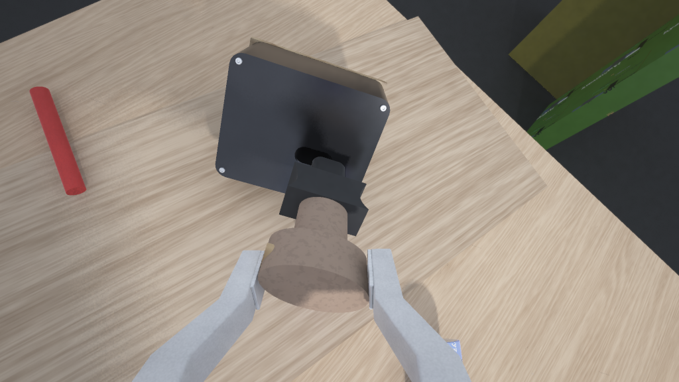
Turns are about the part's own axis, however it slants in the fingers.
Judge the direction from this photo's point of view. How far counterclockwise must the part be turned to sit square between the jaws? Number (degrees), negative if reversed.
+21
